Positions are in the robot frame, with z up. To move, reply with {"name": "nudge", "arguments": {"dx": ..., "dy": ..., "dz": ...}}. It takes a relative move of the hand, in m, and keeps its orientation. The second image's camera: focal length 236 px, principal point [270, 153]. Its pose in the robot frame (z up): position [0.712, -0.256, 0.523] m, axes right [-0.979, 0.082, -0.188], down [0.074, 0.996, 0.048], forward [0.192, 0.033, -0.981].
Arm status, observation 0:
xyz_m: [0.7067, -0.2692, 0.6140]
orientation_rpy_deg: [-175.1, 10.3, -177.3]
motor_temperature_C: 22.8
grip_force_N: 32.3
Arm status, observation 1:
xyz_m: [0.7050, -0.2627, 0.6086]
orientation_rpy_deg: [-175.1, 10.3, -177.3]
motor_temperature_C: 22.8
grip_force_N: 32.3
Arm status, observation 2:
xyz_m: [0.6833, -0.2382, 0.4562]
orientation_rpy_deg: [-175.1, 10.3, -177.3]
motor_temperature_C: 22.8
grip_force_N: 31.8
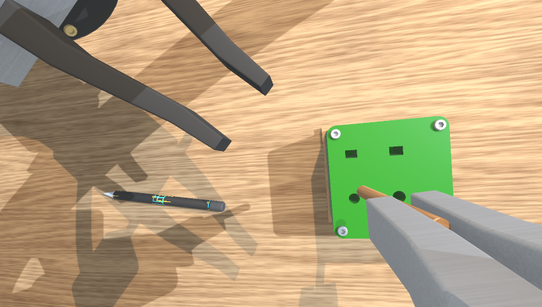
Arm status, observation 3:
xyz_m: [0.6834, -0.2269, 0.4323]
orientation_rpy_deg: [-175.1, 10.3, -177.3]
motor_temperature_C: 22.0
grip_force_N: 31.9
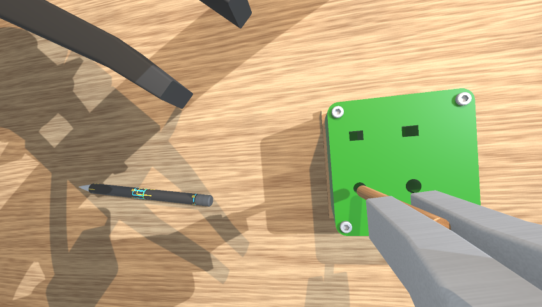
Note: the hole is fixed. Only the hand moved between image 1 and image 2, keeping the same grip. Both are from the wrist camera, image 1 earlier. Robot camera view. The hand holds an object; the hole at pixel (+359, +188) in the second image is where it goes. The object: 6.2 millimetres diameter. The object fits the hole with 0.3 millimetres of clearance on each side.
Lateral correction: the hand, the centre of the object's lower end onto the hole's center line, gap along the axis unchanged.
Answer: {"name": "nudge", "arguments": {"dx": 0.0000, "dy": 0.0001, "dz": 0.0000}}

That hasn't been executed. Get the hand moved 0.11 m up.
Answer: {"name": "nudge", "arguments": {"dx": 0.0000, "dy": 0.0000, "dz": 0.1100}}

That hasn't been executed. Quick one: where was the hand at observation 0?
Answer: [0.7067, -0.2692, 0.6140]

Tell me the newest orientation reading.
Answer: [-175.1, 10.3, -177.3]
